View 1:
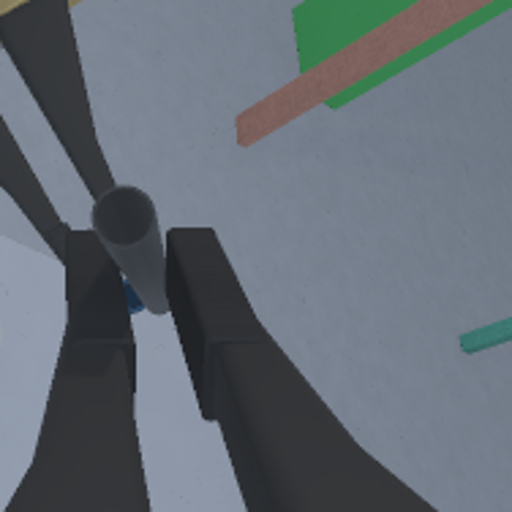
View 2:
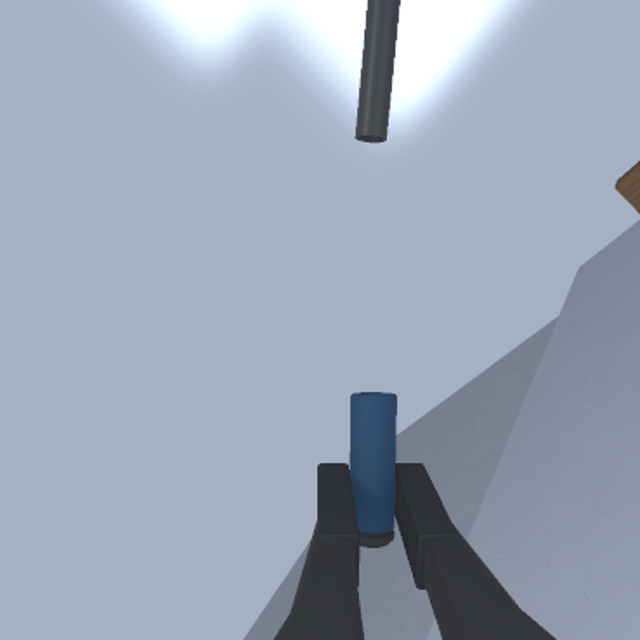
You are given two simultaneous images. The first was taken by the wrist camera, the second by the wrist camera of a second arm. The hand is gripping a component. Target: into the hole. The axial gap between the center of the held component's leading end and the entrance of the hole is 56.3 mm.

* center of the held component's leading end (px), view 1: [159, 300]
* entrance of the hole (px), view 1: [132, 295]
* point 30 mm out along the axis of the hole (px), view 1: [139, 290]
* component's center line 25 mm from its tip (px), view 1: [155, 290]
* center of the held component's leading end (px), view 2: [370, 138]
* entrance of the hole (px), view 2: [373, 394]
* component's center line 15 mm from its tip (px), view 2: [377, 64]
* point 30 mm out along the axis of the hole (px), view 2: [375, 258]
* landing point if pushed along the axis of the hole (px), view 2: [367, 392]
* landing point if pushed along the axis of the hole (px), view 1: [142, 306]
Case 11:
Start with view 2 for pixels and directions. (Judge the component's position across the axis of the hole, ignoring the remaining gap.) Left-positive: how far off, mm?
1.4 mm
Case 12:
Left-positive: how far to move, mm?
-1.4 mm
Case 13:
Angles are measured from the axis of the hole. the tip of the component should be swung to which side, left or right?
right
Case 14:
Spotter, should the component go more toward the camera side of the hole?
Yes
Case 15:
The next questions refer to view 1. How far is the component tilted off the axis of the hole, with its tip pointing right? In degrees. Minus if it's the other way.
6.6
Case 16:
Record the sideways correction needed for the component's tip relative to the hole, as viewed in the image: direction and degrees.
Left, 6.6°
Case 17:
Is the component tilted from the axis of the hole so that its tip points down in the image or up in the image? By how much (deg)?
2.4 degrees down
